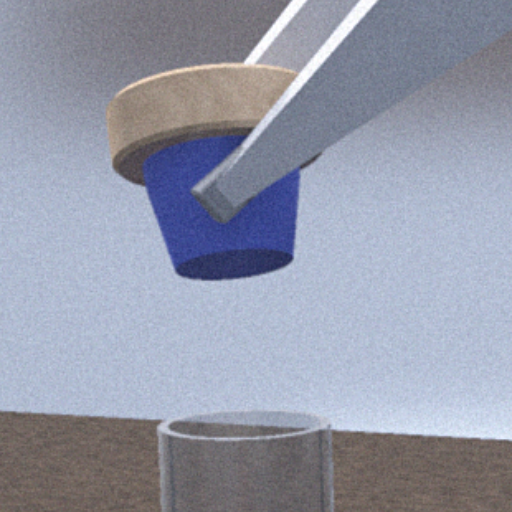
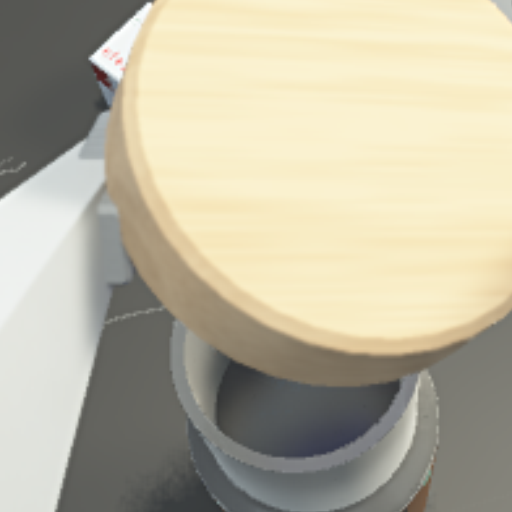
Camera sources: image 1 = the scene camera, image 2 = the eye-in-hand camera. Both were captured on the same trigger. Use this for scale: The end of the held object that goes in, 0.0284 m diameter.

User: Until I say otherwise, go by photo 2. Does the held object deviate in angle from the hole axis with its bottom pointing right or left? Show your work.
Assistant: Bottom at (262,254)
30 mm back along its center line: (356,128)
If it were straight, that would be at (228,122)
The difference has a component of 123.4 px right
At about 12.03 px/mm, that's 123.4 / 12.03 = 10.3 mm
Its upper end leans asin(10.3 / 30) = 20° that way, so its bottom points left
Final answer: left
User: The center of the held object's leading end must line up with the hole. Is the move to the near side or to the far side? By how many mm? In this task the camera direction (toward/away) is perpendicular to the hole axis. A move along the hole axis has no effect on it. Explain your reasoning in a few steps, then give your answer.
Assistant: Photo 2: bottom at (262,254), hole at (295,348)
Photo 1: bottom at (234,265), hole at (245,423)
Let g be the gap along the axis, d the offset away from photo 2's camera, and s the offset to the right in photo 2
s ≈ -1.1 mm
In photo 2 it looks 10.4 mm out along the axis: 0.3 g + 0.95 d + 0.01 s = 10.4
In photo 1 it looks 29.4 mm out along the axis: 0.98 g - 0.08 d + 0.16 s = 29.4
Solving: g = 30.3 mm, d = 1.4 mm
Final answer: near side, 1.4 mm
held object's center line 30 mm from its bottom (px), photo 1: (214,109)
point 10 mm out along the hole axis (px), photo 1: (243,371)
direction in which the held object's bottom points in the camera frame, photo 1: [0.15, 0.98, -0.13]
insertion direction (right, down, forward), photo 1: [0.01, 0.98, 0.20]
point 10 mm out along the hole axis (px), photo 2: (289,324)
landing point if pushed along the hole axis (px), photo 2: (284,340)
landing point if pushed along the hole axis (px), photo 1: (240,425)
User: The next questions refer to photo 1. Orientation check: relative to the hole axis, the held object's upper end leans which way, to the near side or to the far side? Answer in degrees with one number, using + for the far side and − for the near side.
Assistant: 20
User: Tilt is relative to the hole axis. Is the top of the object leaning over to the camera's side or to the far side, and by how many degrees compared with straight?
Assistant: To the far side, 20 degrees.
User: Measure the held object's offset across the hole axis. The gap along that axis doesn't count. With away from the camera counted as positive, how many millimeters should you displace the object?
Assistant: 1.6 mm
